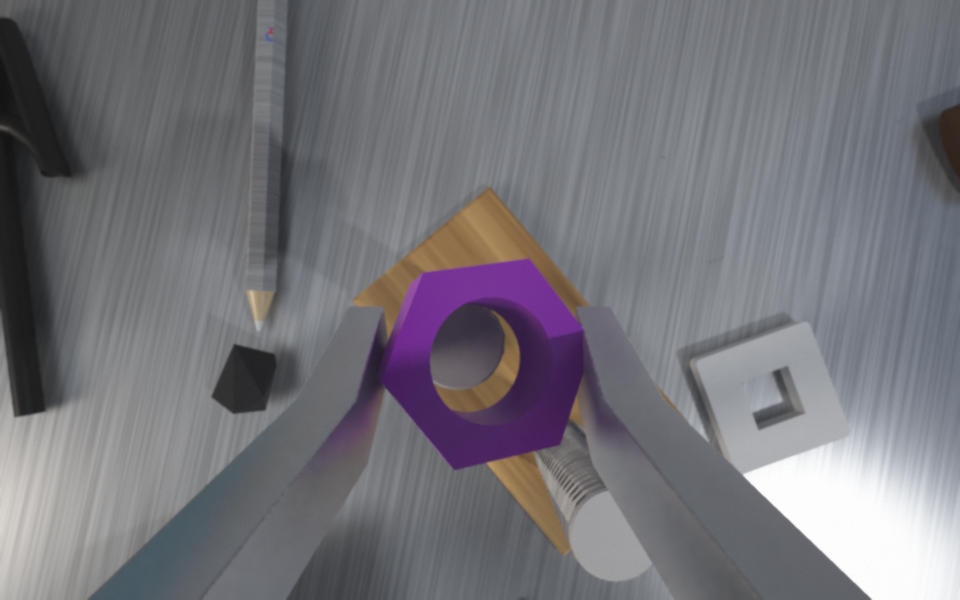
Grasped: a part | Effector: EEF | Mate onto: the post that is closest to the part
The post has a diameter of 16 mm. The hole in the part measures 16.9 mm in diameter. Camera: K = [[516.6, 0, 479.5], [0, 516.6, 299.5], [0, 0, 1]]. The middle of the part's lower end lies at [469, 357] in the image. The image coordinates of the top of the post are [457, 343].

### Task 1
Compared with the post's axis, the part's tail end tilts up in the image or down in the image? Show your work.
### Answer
Leading end at [469, 357]
10 mm back along its center line: [485, 359]
If it were straight, that would be at [467, 363]
The difference has a component of 3.4 px up in the image
At about 7.24 px/mm, that's 3.4 / 7.24 = 0.5 mm
Its tail end leans asin(0.5 / 10) = 3° that way, so its leading end points down in the image
So: up
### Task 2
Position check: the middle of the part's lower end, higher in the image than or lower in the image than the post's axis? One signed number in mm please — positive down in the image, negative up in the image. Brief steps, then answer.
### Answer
Leading end at [469, 357], post at [457, 343]
Gap along the axis ≈ 3.9 mm
Pushed straight on, it lands at [469, 355]
Its miss has a component of 12.2 px down in the image
Scale that way ≈ 6.07 px/mm
Offset = 12.2 / 6.07 = 2.0 mm
So: 2.0
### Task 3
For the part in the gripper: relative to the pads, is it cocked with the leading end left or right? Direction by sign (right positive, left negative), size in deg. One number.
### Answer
-15
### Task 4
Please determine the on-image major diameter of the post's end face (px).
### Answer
88
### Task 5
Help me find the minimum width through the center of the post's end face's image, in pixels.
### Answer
87
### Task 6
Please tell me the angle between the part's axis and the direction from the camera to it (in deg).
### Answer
14
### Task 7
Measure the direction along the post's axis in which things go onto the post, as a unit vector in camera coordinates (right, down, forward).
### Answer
[0.00, 0.03, 1.00]
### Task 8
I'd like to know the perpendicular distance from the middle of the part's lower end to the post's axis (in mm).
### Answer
2.8
